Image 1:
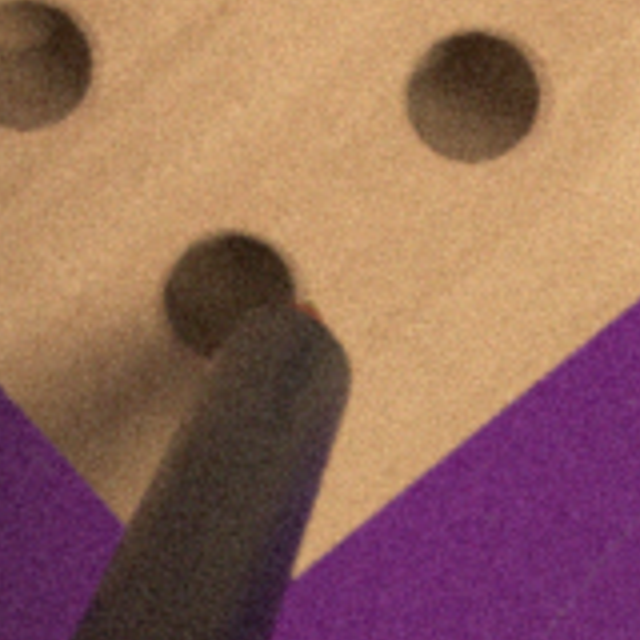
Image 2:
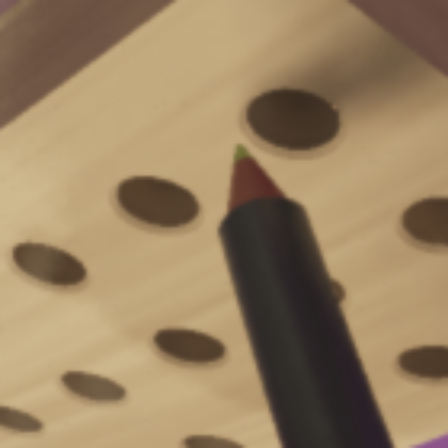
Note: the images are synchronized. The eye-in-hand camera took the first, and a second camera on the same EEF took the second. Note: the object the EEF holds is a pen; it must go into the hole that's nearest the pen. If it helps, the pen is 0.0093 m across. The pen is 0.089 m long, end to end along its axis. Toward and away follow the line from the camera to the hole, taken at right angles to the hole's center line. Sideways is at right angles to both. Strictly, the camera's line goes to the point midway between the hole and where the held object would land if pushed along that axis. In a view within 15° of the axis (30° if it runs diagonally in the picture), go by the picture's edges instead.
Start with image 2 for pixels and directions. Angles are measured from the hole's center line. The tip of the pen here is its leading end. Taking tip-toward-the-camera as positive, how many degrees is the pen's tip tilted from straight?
-5 degrees

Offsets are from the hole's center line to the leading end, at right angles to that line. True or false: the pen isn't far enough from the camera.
False

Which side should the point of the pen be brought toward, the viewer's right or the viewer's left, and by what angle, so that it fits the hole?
The viewer's right, 20°
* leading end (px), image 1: (311, 306)
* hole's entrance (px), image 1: (231, 302)
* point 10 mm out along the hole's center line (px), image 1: (252, 362)
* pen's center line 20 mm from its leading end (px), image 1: (259, 430)
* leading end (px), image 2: (239, 147)
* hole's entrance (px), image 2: (292, 125)
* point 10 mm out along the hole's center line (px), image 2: (282, 197)
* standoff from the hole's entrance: 2.6 mm
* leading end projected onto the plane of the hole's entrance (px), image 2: (242, 129)
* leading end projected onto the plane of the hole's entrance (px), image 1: (304, 292)
